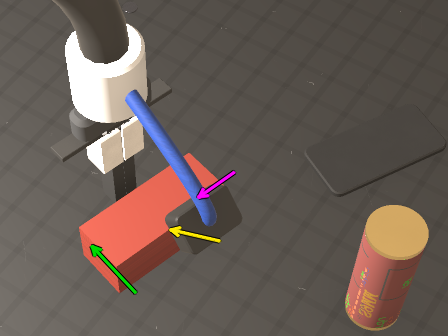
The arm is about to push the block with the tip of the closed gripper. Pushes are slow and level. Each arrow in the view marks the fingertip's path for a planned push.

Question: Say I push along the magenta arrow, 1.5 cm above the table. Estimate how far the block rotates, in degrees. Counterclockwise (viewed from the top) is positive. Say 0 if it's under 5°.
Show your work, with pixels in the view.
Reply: The push goes from (233, 172) to (199, 197).
In the view, it goes mostly left.
The center of mass is at (154, 222). Projected to the push's height, it's at (155, 227).
The push's line passes through the center of mass.
Pushing left, through the center of mass, slides it with almost no turn.
Answer: 0
